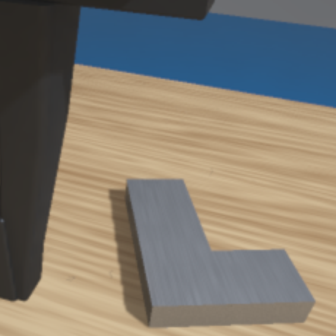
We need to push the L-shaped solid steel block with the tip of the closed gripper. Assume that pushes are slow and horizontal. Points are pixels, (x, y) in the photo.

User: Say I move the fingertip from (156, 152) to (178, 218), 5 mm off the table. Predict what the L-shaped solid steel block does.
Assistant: It slides along with almost no turn.
